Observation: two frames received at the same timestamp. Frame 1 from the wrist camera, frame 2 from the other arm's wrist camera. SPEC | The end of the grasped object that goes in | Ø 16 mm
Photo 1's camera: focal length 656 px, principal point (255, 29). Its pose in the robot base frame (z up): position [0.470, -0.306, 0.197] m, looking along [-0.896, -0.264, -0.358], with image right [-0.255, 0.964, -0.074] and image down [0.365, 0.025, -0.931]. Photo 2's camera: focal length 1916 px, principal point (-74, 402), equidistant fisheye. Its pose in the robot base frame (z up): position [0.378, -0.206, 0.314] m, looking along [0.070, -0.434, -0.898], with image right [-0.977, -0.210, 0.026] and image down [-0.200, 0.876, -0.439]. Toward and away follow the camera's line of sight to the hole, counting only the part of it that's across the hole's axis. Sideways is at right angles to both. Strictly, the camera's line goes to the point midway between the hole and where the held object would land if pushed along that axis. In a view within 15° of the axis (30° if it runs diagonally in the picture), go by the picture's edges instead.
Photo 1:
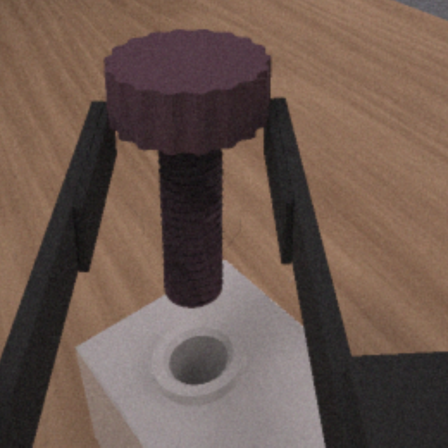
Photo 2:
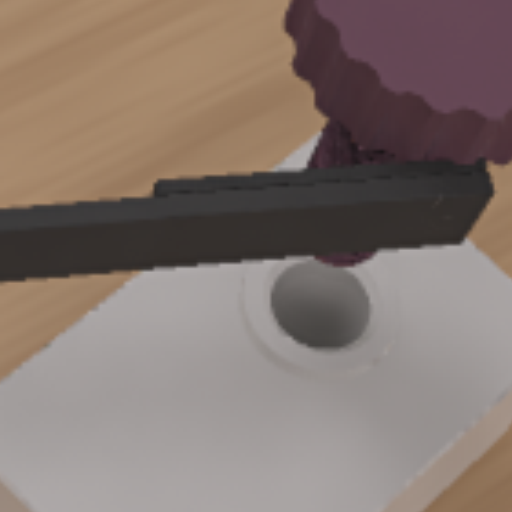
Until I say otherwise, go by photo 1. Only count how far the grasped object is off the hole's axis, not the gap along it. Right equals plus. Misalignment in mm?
1.3 mm
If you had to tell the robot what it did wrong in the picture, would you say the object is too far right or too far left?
I'd say it's too far right.
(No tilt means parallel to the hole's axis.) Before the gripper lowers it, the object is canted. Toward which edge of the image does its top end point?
Right
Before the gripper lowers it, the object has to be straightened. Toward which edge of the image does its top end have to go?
Left
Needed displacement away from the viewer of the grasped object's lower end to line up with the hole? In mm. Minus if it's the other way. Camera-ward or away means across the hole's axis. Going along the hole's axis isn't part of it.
4.3
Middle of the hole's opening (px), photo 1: (198, 355)
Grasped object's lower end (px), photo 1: (193, 287)
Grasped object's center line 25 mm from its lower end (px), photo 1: (191, 209)
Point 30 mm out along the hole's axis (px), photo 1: (186, 271)
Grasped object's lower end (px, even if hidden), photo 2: (337, 222)
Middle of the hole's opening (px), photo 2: (322, 299)
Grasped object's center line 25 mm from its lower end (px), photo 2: (377, 143)
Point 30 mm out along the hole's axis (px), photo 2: (362, 203)
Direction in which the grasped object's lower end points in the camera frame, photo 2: [-0.04, 0.36, 0.93]
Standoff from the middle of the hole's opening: 27.9 mm
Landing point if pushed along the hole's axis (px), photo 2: (301, 311)
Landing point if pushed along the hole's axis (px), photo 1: (204, 366)
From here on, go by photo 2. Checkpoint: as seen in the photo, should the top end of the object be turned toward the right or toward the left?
left
